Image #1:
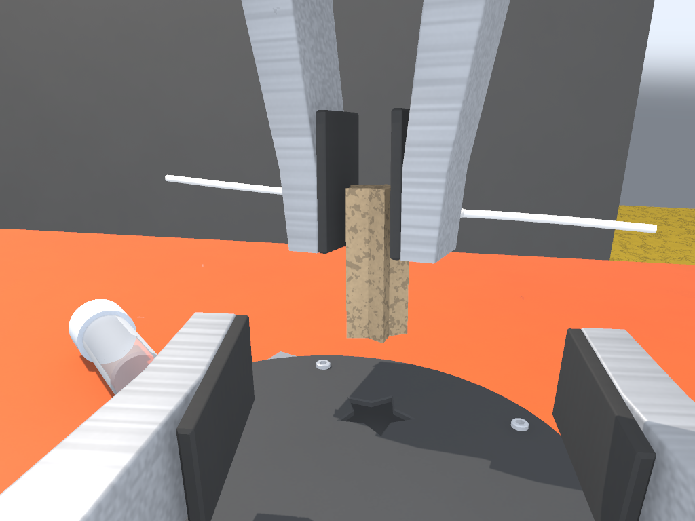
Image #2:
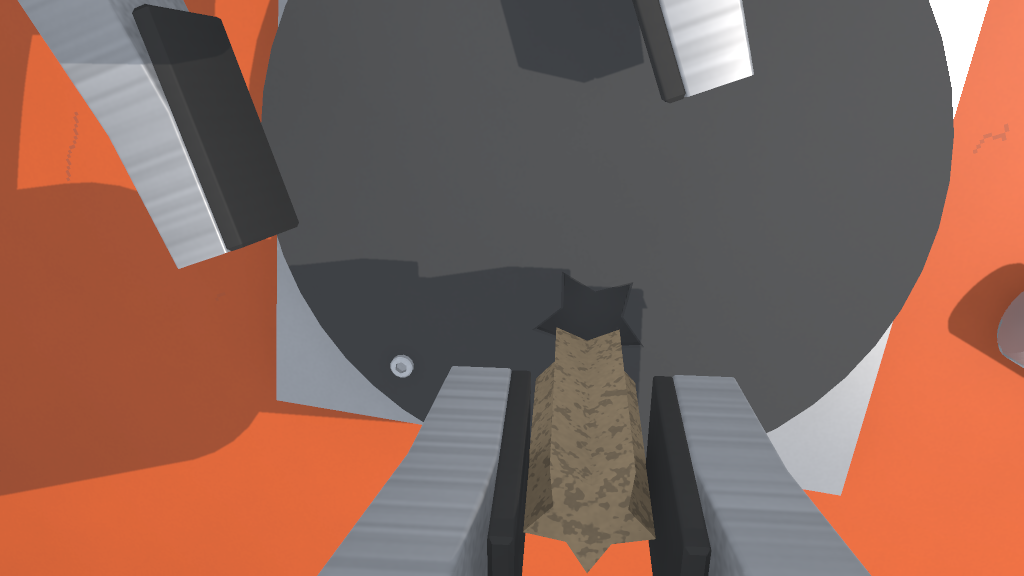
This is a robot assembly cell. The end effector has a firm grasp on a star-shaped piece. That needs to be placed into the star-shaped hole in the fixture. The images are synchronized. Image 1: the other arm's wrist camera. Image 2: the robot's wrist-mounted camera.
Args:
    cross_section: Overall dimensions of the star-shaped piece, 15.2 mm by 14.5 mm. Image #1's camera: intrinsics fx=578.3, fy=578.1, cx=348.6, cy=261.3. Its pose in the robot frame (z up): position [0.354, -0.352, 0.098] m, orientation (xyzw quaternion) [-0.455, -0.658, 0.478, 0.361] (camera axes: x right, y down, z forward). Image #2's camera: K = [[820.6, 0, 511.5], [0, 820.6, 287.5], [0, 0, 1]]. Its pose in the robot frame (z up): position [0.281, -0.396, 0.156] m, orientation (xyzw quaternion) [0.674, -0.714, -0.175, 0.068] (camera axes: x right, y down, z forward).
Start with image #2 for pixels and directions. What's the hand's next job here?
Swing the star-shaped piece's back end 4° left and 2° closer to the camera, pivoting on its tip. Roll it 6° clockwise, as seen from its back end. Move the star-shaped piece 2.3 mm farther from the camera. Then push it straight in.
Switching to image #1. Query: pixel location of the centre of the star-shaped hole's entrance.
(374,412)
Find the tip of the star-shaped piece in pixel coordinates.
(374,332)
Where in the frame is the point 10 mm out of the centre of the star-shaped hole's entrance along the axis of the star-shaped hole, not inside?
(376,378)
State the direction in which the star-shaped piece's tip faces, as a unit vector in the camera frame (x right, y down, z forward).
[0.00, 0.98, 0.21]
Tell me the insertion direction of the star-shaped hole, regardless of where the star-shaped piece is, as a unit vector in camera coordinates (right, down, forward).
[-0.04, 0.96, 0.28]
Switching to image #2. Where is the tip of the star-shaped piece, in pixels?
(586,366)
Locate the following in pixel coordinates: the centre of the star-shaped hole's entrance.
(590,321)
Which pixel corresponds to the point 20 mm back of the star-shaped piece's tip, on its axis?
(587,439)
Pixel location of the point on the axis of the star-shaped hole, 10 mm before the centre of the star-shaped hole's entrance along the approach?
(587,344)
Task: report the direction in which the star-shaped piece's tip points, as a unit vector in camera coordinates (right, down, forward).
[0.07, -0.39, 0.92]
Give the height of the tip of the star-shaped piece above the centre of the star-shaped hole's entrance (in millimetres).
23.4
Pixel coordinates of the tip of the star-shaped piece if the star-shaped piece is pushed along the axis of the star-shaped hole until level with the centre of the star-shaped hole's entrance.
(593,310)
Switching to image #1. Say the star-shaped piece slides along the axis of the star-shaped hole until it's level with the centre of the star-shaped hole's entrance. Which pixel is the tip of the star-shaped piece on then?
(370,416)
